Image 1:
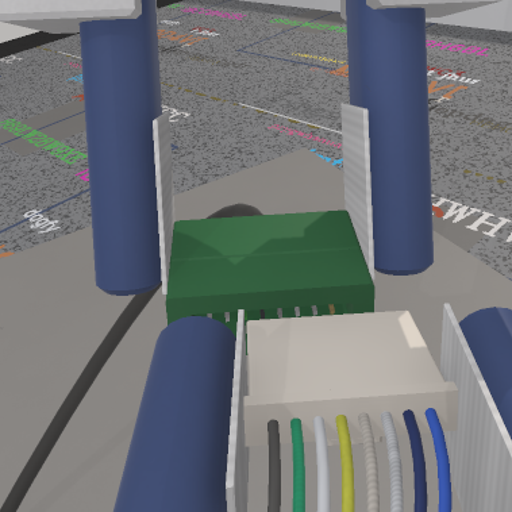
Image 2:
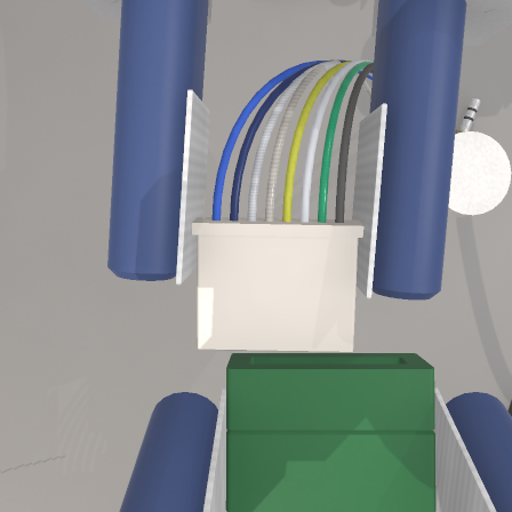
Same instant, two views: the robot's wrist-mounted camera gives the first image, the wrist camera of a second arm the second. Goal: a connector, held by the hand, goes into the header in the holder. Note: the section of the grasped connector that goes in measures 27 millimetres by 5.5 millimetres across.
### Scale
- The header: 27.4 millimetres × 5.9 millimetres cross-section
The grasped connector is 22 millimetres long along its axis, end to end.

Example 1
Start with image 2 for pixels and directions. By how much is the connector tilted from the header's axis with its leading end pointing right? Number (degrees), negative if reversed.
-1.6

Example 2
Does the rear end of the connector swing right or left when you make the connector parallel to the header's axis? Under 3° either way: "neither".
neither

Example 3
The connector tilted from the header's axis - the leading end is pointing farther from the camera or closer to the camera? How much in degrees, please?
11.6° farther

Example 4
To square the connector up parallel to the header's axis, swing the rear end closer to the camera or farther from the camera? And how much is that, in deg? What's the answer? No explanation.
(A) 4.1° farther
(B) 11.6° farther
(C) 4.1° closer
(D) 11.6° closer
B

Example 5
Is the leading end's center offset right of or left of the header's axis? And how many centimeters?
0.9 cm left

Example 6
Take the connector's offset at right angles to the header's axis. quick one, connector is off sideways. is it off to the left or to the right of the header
to the left

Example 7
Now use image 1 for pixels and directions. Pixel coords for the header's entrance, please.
[272, 322]

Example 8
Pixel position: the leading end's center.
[328, 329]

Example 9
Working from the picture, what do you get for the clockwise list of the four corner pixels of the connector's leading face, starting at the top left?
[246, 319], [408, 309], [408, 339], [247, 350]

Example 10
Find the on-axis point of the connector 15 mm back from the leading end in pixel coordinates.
[343, 384]

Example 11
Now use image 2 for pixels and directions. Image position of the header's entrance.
[327, 360]

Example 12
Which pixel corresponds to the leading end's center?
[275, 345]

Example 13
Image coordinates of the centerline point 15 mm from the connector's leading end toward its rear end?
[277, 263]

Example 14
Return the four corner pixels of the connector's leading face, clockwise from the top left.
[201, 338], [349, 341], [353, 353], [197, 350]

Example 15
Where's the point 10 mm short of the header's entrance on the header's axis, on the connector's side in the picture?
[326, 303]

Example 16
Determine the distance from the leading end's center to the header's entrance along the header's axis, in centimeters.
0.3

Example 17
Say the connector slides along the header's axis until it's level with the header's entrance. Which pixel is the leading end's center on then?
[275, 360]

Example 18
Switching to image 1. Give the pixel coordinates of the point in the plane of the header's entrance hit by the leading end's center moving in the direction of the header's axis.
[326, 319]

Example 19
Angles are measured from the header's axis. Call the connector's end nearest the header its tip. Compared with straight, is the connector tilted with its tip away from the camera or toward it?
It's tilted with its tip away from the camera.
